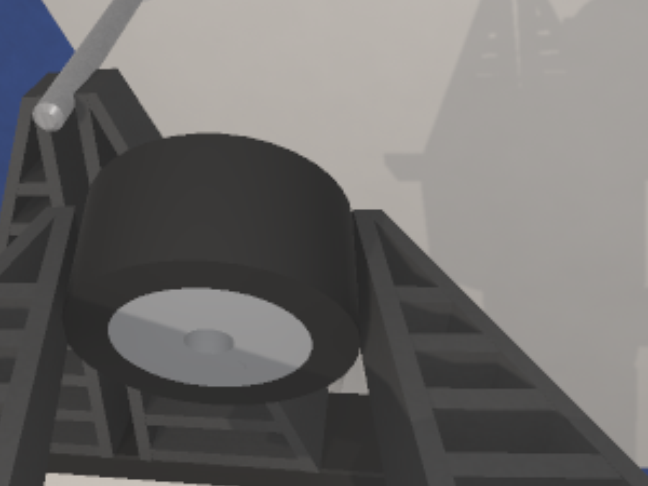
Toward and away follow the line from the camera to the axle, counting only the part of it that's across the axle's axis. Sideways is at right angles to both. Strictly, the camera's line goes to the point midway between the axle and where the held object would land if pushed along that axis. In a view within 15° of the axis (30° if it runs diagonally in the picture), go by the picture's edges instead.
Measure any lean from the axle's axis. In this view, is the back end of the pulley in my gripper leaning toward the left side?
No
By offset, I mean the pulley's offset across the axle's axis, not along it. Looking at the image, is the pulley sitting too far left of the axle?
No
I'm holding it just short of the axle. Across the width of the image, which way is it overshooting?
To the right.
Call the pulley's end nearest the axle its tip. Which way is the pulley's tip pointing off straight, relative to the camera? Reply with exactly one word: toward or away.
toward
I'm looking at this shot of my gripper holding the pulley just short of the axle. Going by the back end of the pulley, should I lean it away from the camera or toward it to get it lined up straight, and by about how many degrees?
Toward the camera, 14°
